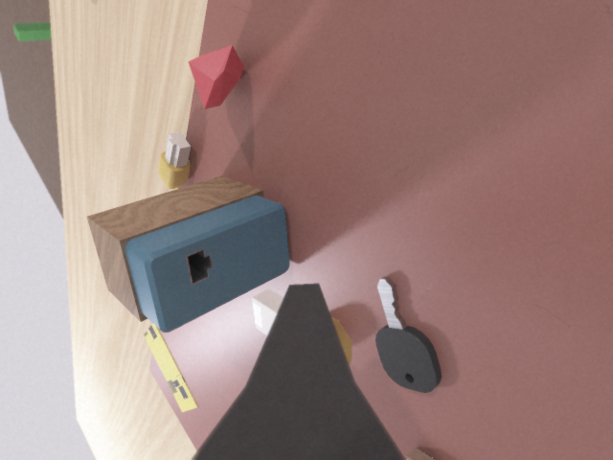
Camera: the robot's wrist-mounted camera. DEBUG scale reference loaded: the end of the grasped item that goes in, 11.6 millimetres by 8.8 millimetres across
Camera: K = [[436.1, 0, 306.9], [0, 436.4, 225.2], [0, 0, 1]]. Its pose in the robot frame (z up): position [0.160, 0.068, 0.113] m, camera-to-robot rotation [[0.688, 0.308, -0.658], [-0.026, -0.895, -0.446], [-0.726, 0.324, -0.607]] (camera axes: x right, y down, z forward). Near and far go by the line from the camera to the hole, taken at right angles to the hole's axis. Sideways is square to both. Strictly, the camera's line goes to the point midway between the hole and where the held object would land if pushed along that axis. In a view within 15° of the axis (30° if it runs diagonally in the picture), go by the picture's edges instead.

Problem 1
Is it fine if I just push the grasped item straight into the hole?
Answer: Yes. It's lined up and straight, so slide it straight in.
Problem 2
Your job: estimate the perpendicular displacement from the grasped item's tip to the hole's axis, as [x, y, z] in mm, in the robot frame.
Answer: [0.0, 0.0, 0.0]
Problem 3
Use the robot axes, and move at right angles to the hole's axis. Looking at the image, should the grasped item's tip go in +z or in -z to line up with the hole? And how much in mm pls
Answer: 0.0 mm
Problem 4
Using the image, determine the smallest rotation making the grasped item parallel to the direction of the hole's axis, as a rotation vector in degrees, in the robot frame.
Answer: [0, 0, 0]
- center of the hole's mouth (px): [197, 266]
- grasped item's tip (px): [261, 307]
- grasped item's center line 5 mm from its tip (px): [271, 314]
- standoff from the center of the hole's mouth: 39.5 mm
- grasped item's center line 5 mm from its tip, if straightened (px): [271, 314]
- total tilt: 0.2°
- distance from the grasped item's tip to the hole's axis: 0.0 mm
